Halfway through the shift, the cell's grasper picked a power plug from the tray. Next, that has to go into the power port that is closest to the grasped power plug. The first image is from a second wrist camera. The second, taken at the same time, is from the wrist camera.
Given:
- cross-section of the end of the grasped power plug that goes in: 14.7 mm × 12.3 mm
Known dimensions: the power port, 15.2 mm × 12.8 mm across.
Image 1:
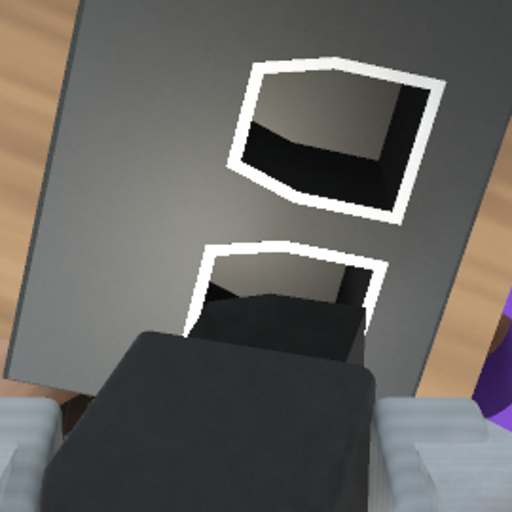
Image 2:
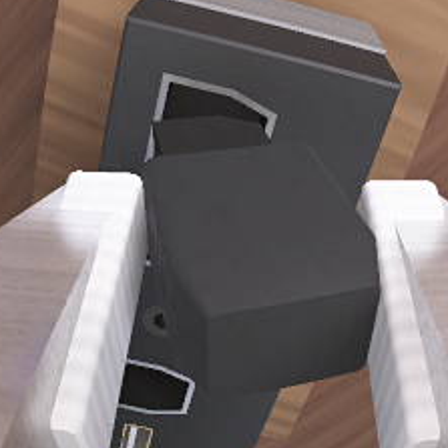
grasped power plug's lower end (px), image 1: (284, 354)
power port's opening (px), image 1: (281, 310)
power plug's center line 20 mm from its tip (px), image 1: (223, 484)
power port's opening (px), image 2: (210, 132)
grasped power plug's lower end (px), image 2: (207, 155)
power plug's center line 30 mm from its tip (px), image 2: (272, 300)
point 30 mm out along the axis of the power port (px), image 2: (191, 249)
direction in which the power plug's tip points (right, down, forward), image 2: [-0.28, -0.44, 0.85]
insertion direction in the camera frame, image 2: [0.00, -0.40, 0.92]
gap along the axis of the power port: 7 mm
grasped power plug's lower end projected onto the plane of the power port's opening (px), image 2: (210, 132)
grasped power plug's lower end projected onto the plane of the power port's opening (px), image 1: (281, 310)
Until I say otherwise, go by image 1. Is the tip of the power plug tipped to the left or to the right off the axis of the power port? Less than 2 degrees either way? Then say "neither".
right
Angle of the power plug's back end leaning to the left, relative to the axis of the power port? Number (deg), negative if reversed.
+16
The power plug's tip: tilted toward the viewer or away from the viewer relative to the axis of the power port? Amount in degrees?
away, 5 degrees
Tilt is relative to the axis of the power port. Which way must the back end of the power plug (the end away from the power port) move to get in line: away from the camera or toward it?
Away from the camera
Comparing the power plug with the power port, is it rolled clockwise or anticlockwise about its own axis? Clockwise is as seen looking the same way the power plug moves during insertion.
anticlockwise
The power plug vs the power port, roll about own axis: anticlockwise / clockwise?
anticlockwise
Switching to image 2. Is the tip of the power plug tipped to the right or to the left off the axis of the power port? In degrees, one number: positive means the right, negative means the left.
-17
